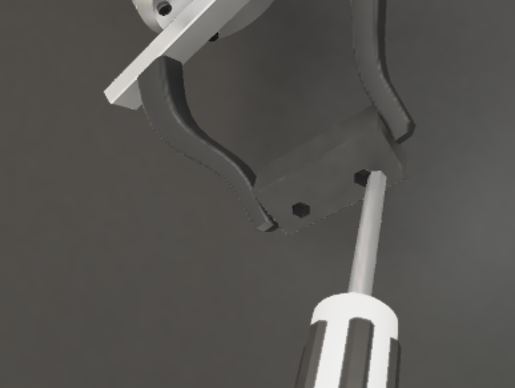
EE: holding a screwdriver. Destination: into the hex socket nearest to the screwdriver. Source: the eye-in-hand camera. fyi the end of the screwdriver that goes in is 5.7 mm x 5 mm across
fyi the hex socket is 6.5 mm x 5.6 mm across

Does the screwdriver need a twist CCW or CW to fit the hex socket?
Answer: It needs a 22° twist CCW.
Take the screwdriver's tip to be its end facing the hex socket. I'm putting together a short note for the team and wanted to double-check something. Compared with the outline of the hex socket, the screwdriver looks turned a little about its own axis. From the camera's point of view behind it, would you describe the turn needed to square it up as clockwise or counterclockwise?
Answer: Counterclockwise
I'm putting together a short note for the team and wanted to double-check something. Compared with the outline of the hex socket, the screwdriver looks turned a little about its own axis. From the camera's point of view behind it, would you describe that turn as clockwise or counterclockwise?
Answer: Clockwise
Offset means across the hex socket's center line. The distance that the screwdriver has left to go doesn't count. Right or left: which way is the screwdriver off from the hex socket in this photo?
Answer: It's off to the right.
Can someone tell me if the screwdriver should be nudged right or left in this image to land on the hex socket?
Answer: It should be nudged left.
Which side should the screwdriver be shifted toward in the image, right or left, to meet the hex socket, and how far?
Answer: Left, 4.1 mm
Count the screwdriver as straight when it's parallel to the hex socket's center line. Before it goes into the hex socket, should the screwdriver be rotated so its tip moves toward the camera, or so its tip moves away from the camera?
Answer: It should be rotated so its tip moves away from the camera.
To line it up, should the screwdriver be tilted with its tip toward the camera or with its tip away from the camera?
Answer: Tilt it 3° with its tip away from the camera.
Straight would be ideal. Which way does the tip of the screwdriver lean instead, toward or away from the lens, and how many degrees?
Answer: Toward the lens, 3°
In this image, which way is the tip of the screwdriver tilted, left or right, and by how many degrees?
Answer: Right, 6 degrees
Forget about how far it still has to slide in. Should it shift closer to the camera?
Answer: No
